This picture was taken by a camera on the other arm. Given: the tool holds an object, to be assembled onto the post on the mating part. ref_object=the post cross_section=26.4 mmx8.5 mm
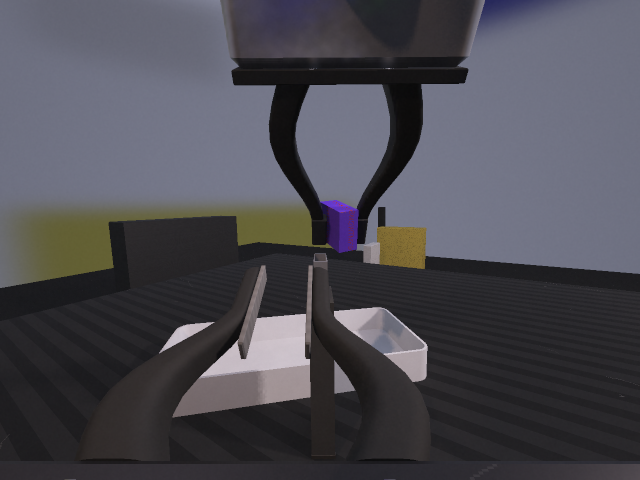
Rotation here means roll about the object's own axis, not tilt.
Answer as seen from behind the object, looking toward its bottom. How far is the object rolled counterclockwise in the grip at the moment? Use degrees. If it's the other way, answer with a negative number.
21
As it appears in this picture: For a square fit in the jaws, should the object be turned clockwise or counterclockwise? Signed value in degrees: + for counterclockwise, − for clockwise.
-21
